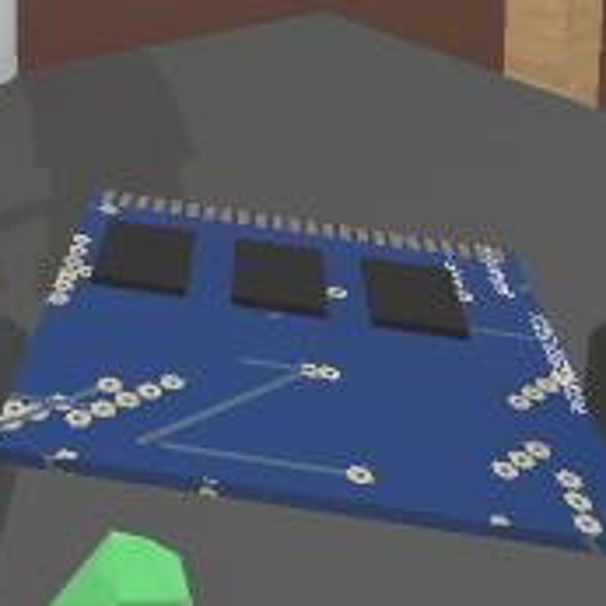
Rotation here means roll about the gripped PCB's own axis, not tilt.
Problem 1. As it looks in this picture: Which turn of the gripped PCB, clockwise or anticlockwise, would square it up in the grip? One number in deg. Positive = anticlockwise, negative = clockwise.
+8
